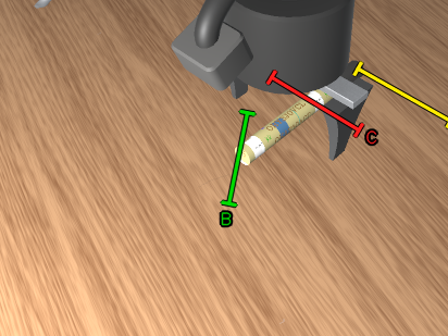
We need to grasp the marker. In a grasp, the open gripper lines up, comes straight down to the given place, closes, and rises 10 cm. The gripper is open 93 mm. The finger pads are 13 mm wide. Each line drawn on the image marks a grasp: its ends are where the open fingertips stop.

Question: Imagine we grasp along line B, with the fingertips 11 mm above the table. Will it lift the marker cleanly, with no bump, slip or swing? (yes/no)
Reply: no
